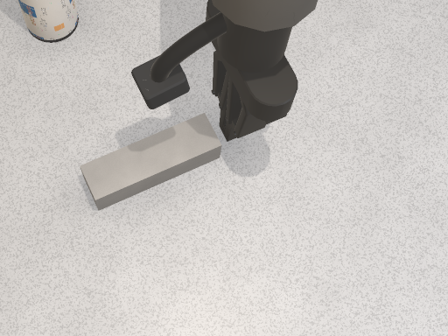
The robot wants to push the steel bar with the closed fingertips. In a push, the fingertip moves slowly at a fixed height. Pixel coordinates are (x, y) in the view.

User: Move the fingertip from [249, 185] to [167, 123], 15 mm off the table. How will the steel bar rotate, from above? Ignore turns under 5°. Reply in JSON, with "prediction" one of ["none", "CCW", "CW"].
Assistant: {"prediction": "CCW"}
